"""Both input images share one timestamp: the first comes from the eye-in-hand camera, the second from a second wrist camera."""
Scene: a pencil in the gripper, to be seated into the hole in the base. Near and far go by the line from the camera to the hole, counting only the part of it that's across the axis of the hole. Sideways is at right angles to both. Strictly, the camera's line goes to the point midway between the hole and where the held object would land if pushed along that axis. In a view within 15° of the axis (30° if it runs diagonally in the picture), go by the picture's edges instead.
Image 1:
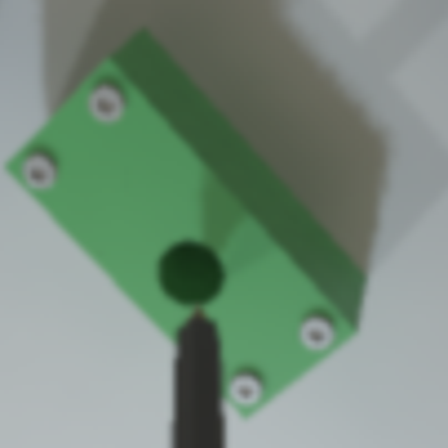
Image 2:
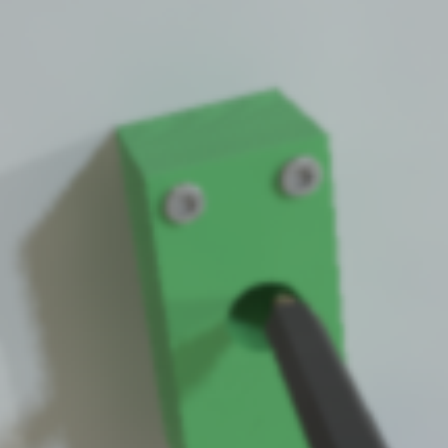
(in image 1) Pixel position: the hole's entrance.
(190, 274)
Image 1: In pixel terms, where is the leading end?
(198, 307)
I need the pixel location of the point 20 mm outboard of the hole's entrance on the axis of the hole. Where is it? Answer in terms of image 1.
(170, 313)
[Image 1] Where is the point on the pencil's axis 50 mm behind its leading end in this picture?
(199, 429)
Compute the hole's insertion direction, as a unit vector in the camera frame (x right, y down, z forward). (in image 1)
[0.21, -0.50, 0.84]
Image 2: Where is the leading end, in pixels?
(280, 297)
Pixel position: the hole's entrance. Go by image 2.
(265, 317)
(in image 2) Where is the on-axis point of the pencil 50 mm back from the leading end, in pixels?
(334, 416)
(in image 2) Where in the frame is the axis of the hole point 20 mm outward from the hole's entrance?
(300, 369)
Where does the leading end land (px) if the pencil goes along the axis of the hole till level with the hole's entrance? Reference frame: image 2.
(273, 287)
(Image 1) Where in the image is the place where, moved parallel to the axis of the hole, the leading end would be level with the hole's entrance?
(202, 299)
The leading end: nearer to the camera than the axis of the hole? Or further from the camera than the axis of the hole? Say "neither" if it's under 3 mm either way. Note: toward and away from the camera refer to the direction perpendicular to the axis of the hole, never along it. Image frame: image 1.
Further
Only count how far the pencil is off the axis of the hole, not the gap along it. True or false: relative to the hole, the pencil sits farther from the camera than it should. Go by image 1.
True
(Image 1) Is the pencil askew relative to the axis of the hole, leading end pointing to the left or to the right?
Left
